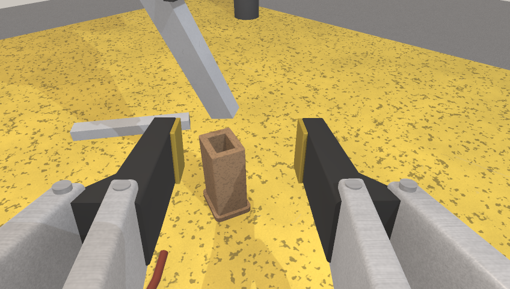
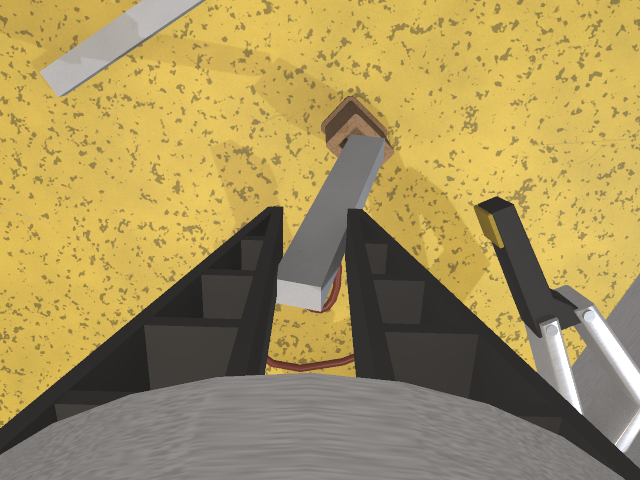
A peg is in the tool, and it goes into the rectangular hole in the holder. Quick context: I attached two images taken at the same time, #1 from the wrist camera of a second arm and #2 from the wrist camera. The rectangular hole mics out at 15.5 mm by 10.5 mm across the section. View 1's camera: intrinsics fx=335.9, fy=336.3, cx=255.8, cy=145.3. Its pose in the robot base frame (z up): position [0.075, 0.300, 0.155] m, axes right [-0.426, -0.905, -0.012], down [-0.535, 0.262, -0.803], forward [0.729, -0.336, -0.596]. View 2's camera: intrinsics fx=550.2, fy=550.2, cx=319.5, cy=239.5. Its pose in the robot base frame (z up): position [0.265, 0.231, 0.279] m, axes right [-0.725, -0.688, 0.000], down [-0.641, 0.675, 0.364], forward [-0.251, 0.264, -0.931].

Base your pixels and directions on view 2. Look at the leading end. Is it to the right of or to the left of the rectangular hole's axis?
Right
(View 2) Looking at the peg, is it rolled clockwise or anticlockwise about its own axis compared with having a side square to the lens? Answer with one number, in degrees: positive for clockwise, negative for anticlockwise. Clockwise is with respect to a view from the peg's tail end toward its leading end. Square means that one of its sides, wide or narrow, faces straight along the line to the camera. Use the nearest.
-21
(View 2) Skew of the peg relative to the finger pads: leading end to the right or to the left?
Right
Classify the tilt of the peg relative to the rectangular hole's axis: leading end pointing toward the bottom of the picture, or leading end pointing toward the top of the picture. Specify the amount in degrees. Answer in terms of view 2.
Up, 14°
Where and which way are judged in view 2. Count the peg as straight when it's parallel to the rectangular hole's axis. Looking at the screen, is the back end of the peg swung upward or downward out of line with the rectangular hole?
downward
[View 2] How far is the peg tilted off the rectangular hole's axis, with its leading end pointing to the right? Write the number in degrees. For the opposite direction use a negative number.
16
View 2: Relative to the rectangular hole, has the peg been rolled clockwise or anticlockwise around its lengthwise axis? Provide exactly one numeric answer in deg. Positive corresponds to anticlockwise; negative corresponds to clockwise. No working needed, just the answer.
42
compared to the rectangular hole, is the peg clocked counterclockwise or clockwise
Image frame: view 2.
counterclockwise
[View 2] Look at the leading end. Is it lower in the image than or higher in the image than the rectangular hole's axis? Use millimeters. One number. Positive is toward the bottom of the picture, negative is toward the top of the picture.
-4.5
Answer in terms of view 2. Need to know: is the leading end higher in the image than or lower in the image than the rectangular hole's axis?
Higher
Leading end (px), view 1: [225, 113]
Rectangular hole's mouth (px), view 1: [221, 142]
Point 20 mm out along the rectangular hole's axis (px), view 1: [218, 110]
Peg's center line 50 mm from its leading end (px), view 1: [177, 28]
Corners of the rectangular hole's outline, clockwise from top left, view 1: [207, 137], [225, 132], [235, 147], [217, 152]
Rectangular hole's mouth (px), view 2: [360, 148]
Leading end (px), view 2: [367, 146]
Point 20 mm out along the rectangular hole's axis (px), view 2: [363, 159]
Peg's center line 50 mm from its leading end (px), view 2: [335, 212]
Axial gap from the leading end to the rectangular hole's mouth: 16.4 mm
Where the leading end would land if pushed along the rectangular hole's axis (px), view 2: [364, 138]
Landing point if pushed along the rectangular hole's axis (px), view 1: [227, 138]
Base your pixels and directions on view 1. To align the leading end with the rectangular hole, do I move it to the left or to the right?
Left
